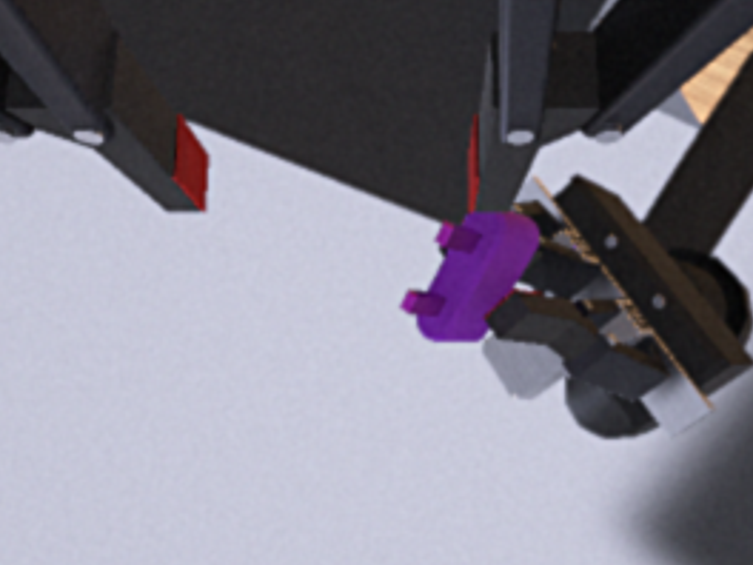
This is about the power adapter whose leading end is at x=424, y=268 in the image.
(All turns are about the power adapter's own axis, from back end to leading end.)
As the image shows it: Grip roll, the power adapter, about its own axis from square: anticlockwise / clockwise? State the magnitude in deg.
19° anticlockwise
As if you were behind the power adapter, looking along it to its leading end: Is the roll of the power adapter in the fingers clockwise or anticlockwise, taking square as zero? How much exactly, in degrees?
19° clockwise
